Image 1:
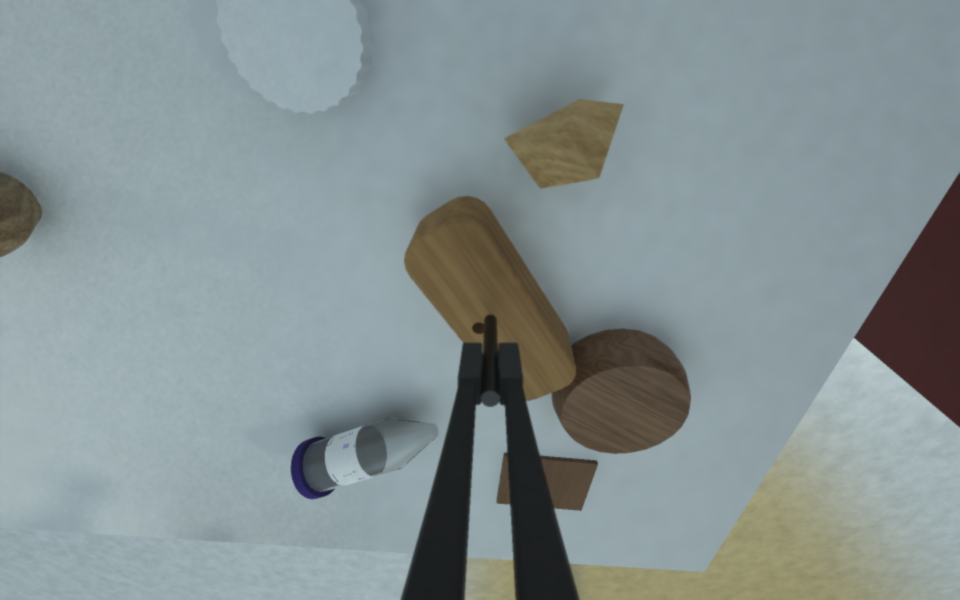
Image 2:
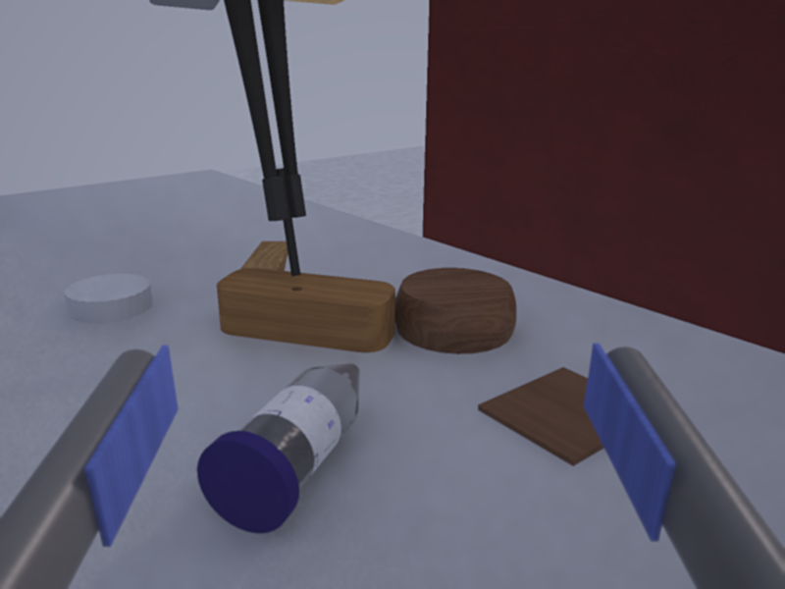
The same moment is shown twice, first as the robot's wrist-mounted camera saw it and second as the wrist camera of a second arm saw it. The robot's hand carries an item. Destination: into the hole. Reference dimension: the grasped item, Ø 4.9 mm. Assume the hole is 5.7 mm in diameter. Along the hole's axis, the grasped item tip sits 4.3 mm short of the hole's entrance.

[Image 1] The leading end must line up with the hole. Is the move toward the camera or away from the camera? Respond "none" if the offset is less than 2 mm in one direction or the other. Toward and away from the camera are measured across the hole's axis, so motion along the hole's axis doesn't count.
away
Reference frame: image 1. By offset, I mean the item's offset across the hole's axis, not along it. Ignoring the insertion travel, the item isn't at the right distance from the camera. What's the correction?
Move it farther from the camera.
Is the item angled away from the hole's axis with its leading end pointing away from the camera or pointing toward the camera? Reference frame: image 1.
away
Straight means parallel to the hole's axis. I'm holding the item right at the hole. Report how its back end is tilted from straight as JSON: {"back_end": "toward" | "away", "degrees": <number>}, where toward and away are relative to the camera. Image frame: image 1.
{"back_end": "toward", "degrees": 13}
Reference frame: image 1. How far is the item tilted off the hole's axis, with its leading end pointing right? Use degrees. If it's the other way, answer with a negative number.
-1
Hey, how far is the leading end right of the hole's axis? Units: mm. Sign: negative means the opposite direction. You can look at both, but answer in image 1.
4
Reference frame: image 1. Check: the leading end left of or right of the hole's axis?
right
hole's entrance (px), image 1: (479, 328)
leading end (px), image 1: (490, 320)
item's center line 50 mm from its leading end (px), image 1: (490, 392)
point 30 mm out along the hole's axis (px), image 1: (474, 381)
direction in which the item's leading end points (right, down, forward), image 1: [0.02, -0.33, 0.94]
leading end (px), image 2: (296, 275)
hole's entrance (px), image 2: (297, 289)
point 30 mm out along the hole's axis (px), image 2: (294, 230)
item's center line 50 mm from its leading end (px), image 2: (280, 174)
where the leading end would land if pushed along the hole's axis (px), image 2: (296, 283)
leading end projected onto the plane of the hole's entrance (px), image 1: (490, 313)
